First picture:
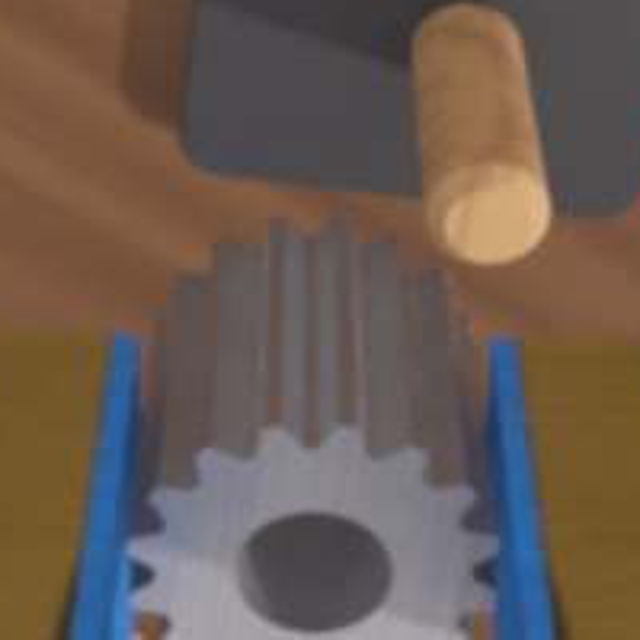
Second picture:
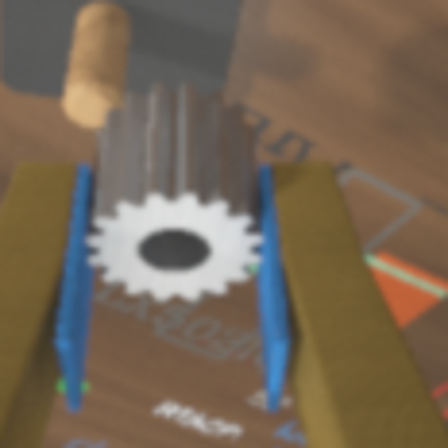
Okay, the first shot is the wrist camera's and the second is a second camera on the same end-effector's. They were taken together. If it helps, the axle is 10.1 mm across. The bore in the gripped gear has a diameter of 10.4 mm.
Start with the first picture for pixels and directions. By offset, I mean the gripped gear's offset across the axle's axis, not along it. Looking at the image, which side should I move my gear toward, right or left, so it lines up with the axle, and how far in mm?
Right, 14.4 mm
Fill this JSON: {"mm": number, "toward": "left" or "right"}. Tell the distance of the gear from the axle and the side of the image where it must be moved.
{"mm": 14.4, "toward": "right"}
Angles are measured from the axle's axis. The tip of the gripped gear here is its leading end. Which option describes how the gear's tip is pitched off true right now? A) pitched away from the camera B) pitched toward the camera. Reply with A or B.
A
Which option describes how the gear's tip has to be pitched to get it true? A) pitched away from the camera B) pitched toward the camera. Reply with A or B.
B
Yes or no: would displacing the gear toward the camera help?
Yes
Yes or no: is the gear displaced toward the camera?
No
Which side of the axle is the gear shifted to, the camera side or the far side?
The far side, 2.2 mm.
